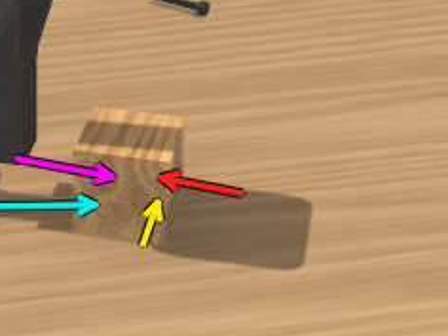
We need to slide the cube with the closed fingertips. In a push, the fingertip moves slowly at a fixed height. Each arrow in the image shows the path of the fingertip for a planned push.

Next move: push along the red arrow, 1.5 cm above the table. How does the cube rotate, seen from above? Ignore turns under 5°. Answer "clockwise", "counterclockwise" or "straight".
straight
